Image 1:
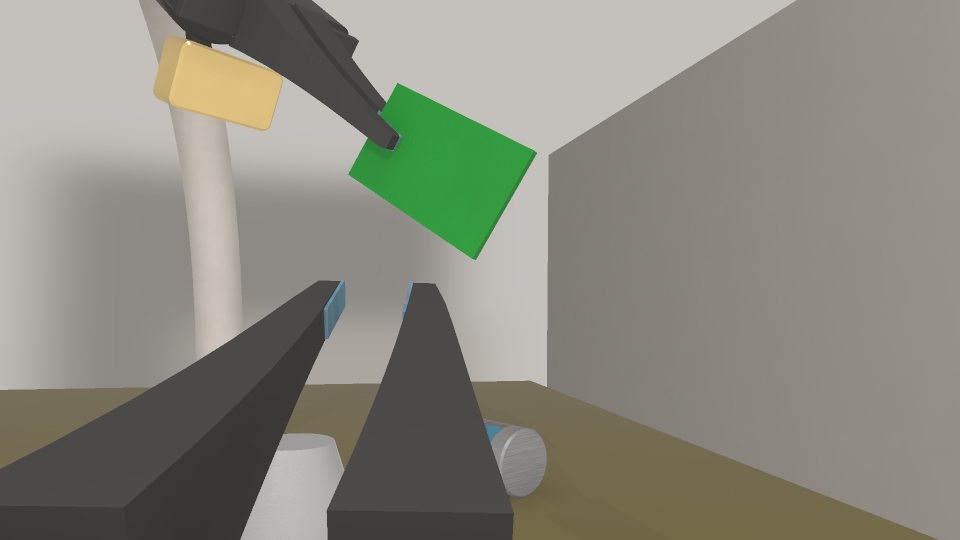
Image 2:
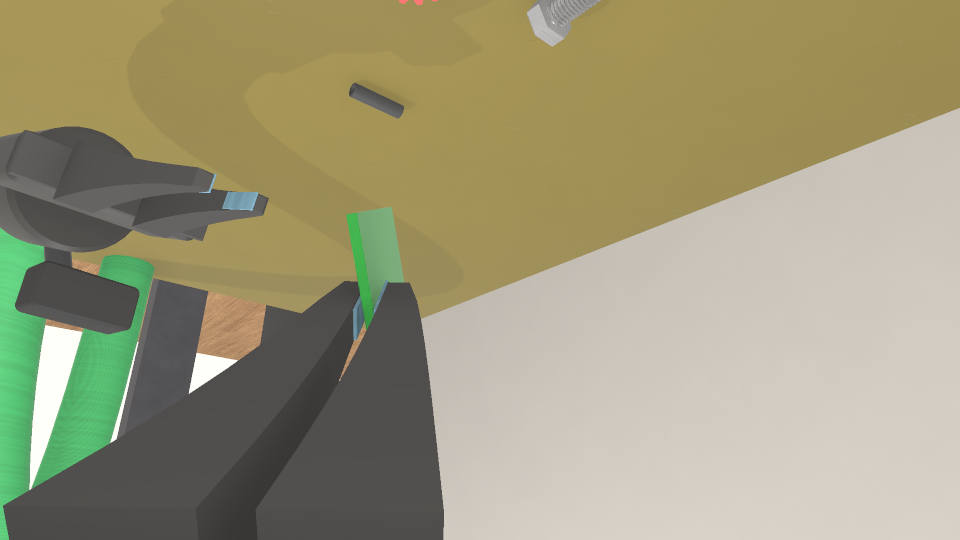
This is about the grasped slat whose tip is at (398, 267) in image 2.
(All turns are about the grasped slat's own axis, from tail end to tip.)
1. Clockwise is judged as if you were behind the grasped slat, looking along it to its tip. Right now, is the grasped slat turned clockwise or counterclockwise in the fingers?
Counterclockwise

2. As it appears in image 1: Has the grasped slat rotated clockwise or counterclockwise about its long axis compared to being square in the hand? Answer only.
Clockwise

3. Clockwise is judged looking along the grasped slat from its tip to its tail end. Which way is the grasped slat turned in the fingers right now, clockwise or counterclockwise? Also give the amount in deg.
Clockwise, 10°

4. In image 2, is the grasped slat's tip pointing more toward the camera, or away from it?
Away

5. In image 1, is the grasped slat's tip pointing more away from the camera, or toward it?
Toward
